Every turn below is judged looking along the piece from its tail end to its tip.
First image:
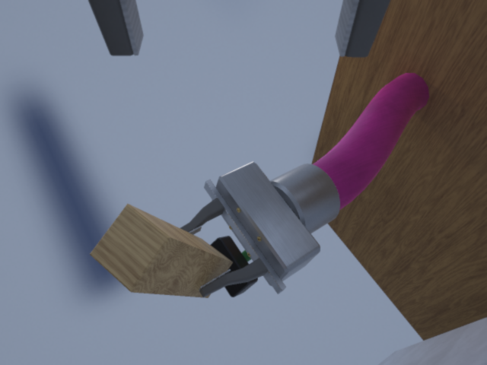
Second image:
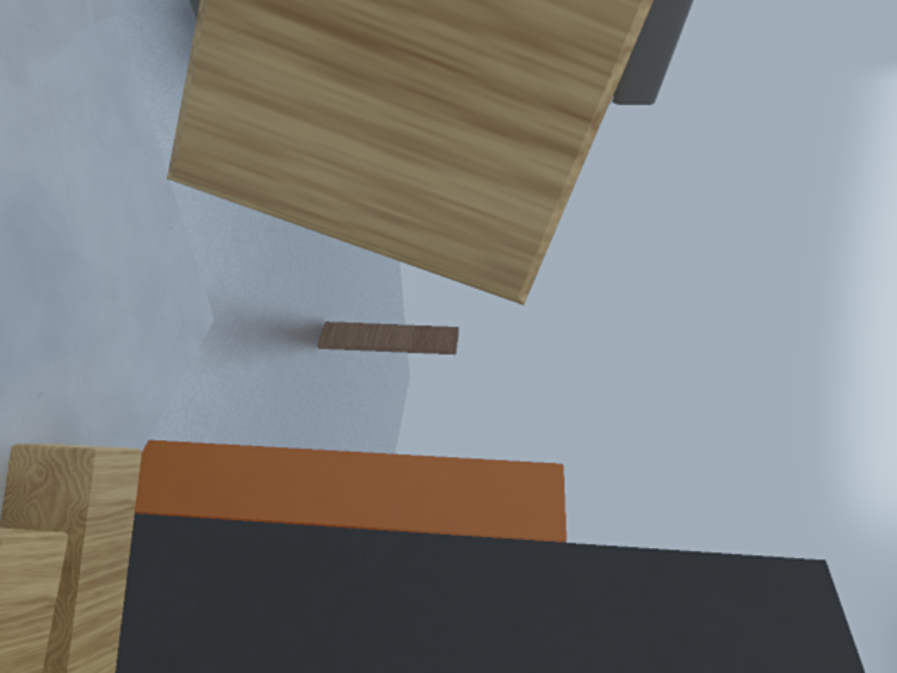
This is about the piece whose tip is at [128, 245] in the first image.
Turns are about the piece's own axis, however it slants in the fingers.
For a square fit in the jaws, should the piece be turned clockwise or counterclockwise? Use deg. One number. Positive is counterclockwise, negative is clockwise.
19
